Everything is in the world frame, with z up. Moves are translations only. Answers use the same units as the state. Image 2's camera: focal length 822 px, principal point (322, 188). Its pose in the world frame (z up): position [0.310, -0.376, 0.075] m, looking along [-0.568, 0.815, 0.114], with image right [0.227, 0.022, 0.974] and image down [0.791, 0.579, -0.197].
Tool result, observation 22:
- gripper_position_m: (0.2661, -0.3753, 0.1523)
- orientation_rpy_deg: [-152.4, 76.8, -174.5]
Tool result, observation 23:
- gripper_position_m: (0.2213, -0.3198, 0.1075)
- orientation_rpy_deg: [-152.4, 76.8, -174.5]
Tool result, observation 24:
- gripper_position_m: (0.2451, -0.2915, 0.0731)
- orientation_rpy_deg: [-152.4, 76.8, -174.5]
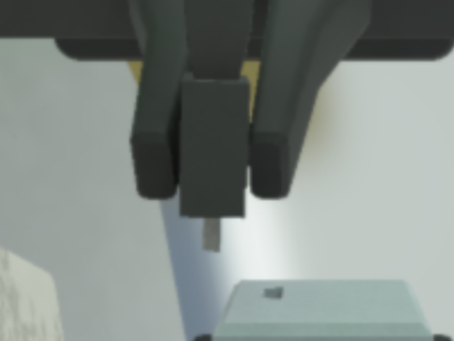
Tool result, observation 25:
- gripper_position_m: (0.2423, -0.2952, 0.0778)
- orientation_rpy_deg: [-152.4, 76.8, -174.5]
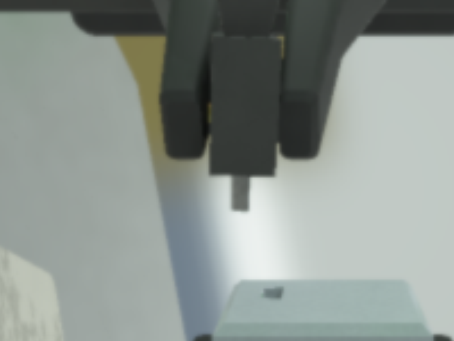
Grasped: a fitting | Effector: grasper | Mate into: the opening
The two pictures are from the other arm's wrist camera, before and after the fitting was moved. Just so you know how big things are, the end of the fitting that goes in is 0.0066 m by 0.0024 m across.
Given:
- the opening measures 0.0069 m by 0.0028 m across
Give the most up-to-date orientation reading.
[-152.4, 76.8, -174.5]
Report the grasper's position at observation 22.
(0.2661, -0.3753, 0.1523)
